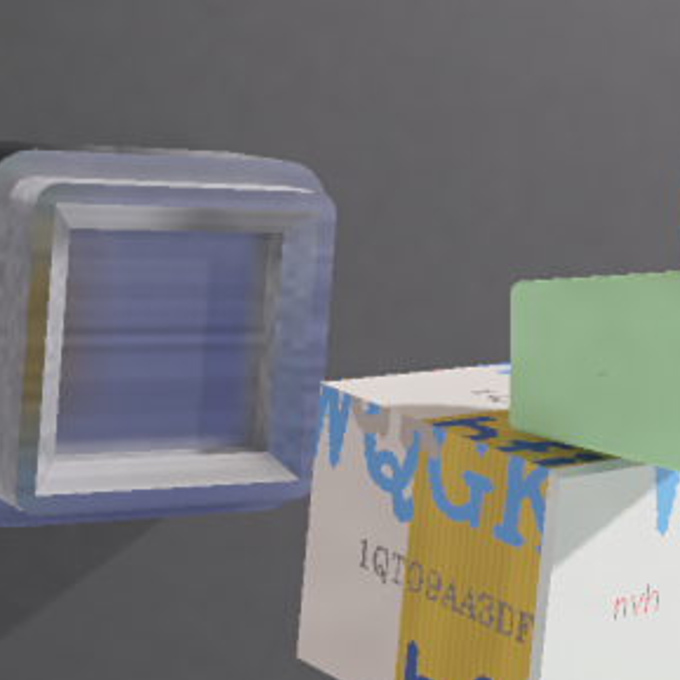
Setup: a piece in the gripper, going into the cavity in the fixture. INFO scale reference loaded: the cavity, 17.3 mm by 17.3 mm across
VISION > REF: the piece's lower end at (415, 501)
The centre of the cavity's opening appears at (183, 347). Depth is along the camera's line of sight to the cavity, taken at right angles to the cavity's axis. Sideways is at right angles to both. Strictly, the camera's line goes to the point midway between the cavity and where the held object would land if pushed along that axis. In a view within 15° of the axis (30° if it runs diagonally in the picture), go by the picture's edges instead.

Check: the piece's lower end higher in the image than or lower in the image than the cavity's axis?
Lower

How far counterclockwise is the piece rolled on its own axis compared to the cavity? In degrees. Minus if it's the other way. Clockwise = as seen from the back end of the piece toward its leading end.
+1.9

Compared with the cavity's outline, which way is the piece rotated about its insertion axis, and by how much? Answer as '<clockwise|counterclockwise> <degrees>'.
counterclockwise 1.9

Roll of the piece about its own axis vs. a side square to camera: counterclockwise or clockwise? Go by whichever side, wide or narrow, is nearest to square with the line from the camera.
Counterclockwise

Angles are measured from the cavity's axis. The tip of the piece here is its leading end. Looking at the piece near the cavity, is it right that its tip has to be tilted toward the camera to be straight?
No

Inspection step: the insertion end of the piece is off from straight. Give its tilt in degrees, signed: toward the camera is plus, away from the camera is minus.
9.5°
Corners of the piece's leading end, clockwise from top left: (321, 387), (522, 366), (499, 603), (299, 646)
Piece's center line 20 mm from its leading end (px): (642, 597)
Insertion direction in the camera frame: [-0.60, -0.07, 0.80]
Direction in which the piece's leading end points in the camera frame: [-0.71, -0.15, 0.69]
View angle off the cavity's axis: 25.7 deg
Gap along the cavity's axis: 35.1 mm
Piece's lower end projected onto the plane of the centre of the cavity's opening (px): (178, 406)
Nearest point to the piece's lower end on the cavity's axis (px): (420, 429)
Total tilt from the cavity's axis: 9.6 deg
